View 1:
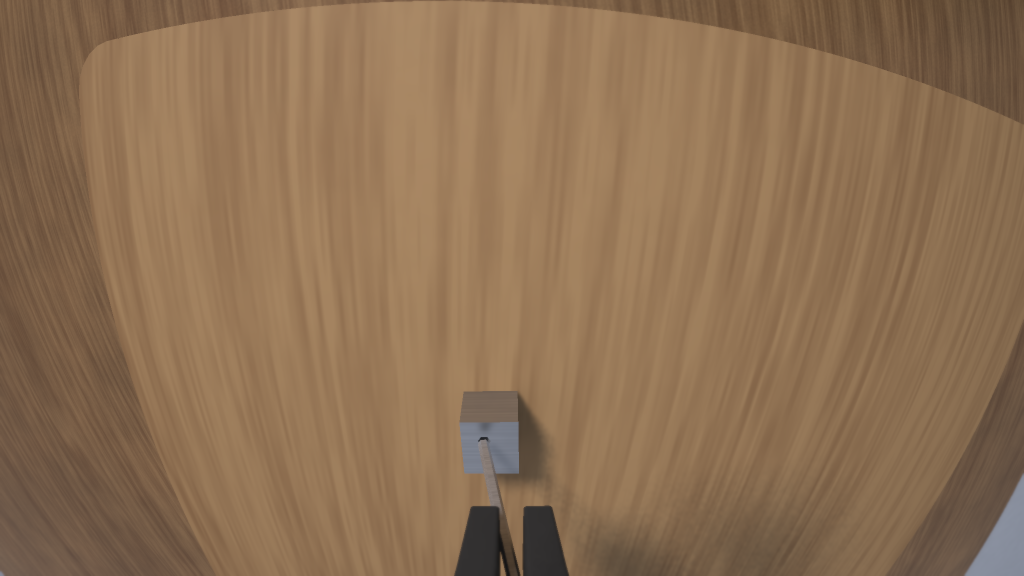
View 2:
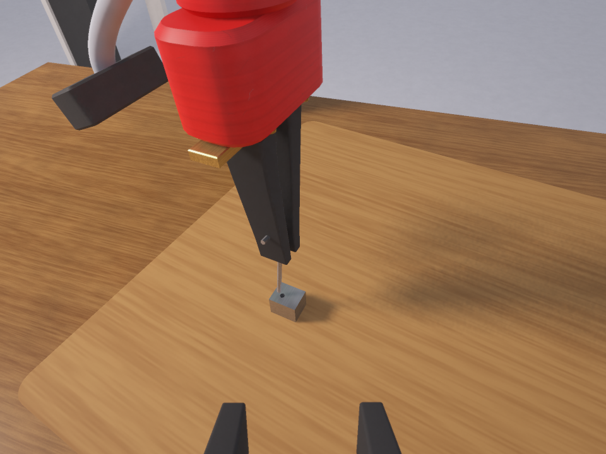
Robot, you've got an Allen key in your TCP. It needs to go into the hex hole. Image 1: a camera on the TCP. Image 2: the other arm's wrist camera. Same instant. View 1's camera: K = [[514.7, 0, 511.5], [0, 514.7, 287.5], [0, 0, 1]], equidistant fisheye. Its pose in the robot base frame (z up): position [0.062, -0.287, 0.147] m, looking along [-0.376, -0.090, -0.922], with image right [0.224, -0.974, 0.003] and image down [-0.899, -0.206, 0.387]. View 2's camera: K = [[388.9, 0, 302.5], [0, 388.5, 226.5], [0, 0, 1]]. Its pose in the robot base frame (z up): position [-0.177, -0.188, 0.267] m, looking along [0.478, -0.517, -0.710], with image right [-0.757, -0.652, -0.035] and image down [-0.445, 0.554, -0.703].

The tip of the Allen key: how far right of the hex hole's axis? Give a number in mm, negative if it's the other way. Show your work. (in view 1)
Tip at [483, 443], hex hole at [484, 441]
Gap along the axis ≈ 3.9 mm
Pushed straight in, it lands at [483, 435]
Its miss has a component of 1.0 px left
Scale that way ≈ 3.12 px/mm
Offset = 1.0 / 3.12 = 0.3 mm
=> -0.3
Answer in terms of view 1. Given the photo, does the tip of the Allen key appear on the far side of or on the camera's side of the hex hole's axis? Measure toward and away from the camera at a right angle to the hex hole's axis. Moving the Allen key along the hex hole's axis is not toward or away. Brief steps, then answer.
View 1: tip at [483, 443], hex hole at [484, 441]
View 2: tip at [279, 291], hex hole at [282, 295]
Let g be the gap along the axis, d the offset away from view 1's camera, and s the offset to the right in view 1
s ≈ -0.3 mm
In view 1 it looks 0.6 mm out along the axis: 0.64 g + 0.77 d = 0.6
In view 2 it looks 3.4 mm out along the axis: 0.57 g - 0.53 d + 0.62 s = 3.4
Solving: g = 4.0 mm, d = -2.5 mm
=> Camera's side
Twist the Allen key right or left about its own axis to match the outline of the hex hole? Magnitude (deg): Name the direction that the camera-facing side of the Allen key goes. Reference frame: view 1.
Can't tell exactly from this view: probably between 10° left and 20° right. A closer look or another angle would help.
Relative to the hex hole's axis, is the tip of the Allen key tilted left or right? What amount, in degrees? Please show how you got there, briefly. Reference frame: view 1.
Tip at [483, 443]
50 mm back along its center line: [512, 570]
If it were straight, that would be at [474, 572]
The difference has a component of 37.0 px right
At about 4.17 px/mm, that's 37.0 / 4.17 = 8.9 mm
Its rear end leans asin(8.9 / 50) = 10° that way, so its tip points left
=> 10° left
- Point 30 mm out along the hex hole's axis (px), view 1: [480, 508]
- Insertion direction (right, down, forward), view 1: [0.00, -0.39, 0.92]
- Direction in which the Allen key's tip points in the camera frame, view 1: [-0.18, -0.38, 0.91]
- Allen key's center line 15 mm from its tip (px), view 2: [279, 277]
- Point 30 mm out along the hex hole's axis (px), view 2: [279, 271]
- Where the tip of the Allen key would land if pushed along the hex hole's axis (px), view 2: [279, 294]
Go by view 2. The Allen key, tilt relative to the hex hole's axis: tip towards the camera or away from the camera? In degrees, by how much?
8° towards
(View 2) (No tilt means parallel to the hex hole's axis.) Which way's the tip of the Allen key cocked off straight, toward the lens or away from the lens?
Toward
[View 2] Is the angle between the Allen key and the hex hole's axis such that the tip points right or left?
Left
